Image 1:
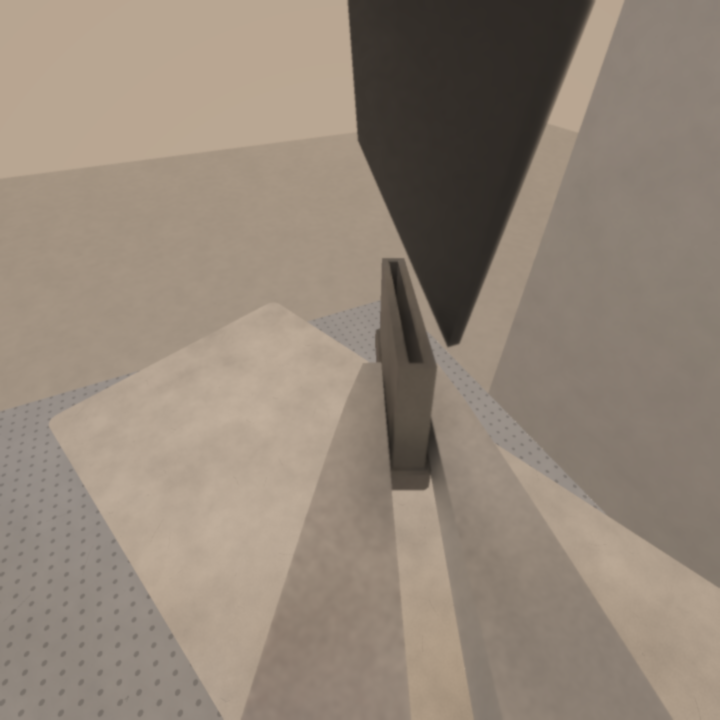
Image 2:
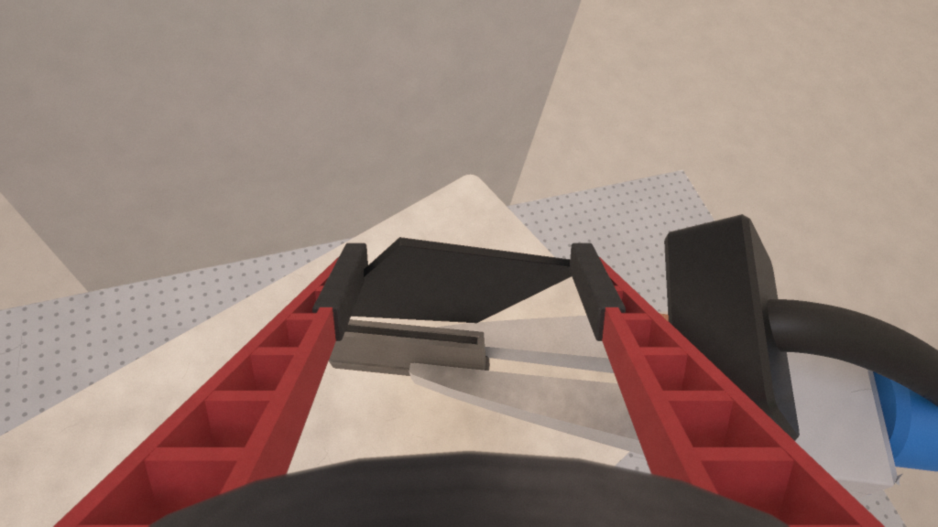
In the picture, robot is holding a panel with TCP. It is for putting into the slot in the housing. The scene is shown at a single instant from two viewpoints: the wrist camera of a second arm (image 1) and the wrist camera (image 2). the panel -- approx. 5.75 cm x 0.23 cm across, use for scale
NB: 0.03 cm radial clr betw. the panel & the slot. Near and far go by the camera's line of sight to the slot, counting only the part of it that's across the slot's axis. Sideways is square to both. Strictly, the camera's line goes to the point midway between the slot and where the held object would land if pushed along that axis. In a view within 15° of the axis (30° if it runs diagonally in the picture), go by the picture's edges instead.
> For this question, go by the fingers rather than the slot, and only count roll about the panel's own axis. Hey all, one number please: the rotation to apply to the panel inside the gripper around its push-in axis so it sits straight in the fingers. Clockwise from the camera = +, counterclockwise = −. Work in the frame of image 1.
6°
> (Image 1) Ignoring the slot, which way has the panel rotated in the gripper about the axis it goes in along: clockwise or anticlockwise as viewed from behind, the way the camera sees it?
anticlockwise
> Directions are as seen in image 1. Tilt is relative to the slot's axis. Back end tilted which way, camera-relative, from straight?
Toward the camera.
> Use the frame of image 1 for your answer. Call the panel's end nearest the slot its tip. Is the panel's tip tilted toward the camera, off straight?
No.
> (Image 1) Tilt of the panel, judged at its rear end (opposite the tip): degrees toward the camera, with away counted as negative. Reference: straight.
34°
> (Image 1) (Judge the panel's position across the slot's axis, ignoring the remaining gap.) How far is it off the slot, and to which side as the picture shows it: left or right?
1.1 mm to the left
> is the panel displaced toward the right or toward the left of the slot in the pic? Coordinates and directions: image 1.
toward the left
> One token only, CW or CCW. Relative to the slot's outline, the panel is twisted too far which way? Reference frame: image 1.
CCW
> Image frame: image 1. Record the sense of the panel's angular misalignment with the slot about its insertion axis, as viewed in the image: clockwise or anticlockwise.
anticlockwise
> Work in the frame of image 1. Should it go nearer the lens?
No
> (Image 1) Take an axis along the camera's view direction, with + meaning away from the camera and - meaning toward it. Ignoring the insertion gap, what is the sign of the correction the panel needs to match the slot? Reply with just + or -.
+
